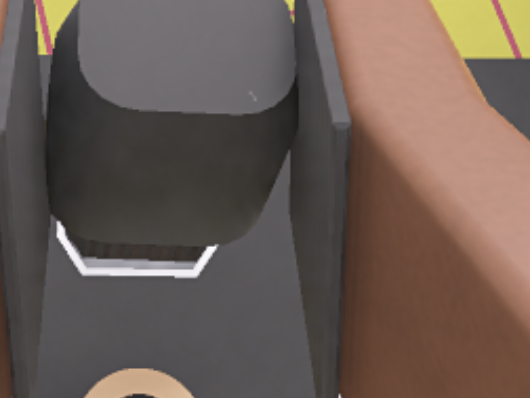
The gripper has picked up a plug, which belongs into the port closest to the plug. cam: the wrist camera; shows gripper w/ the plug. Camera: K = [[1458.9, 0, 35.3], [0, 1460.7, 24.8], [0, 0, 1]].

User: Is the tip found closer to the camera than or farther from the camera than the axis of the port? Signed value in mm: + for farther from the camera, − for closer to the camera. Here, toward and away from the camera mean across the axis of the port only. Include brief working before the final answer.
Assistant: Tip at (139, 217), port at (139, 227)
Gap along the axis ≈ 12.1 mm
Pushed straight in, it lands at (137, 270)
Its miss has a component of 43.2 px closer to the camera
Scale that way ≈ 9.96 px/mm
Offset = 43.2 / 9.96 = 4.3 mm
Final answer: -4.3

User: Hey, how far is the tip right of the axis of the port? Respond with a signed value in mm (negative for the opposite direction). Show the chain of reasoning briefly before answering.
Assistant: Tip at (139, 217), port at (139, 227)
Gap along the axis ≈ 12.1 mm
Pushed straight in, it lands at (137, 270)
Its miss has a component of 0.4 px left
Scale that way ≈ 10.71 px/mm
Offset = 0.4 / 10.71 = 0.0 mm
Final answer: 0.0

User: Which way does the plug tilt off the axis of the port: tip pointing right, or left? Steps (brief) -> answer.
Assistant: Tip at (139, 217)
20 mm back along its center line: (168, 105)
If it were straight, that would be at (143, 105)
The difference has a component of 24.8 px right
At about 13.53 px/mm, that's 24.8 / 13.53 = 1.8 mm
Its tail end leans asin(1.8 / 20) = 5° that way, so its tip points left
Final answer: left

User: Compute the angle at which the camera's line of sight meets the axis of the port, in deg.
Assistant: 24

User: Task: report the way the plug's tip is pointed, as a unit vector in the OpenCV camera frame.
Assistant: [-0.05, 0.52, 0.85]

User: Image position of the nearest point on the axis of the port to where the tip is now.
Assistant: (141, 171)
